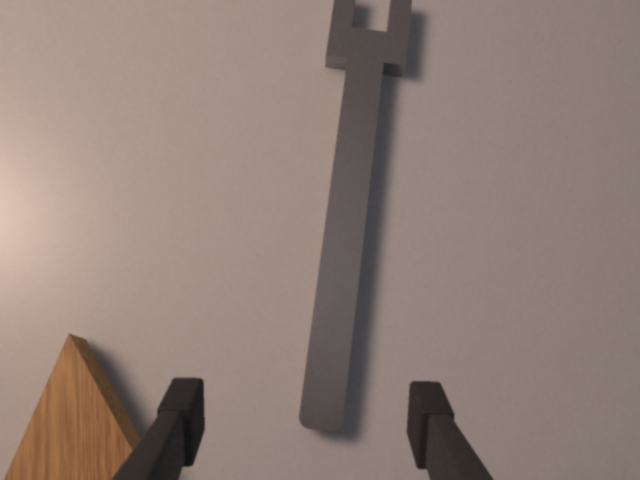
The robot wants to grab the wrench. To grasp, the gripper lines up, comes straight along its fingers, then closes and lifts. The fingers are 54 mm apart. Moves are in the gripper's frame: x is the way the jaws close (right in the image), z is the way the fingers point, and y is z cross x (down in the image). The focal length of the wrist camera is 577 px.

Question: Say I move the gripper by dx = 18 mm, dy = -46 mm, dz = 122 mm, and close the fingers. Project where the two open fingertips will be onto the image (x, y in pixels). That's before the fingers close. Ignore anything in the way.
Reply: (290, 174) and (409, 177)

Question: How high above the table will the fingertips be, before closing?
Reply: 8 mm

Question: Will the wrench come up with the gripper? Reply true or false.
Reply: true

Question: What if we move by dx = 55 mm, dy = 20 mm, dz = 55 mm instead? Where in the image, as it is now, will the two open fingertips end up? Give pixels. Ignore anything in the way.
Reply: (382, 380) and (527, 382)
